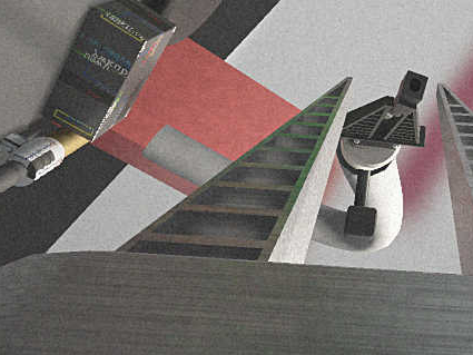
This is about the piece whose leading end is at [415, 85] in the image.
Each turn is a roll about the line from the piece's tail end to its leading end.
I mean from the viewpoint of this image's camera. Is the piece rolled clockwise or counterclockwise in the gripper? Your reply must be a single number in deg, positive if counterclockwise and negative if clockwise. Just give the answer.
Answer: -11
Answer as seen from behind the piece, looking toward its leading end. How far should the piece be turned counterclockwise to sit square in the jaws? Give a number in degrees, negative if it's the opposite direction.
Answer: -11
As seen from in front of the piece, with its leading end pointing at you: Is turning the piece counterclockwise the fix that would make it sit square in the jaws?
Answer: yes
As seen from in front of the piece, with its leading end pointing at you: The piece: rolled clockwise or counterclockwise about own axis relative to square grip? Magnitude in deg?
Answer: clockwise, 11°
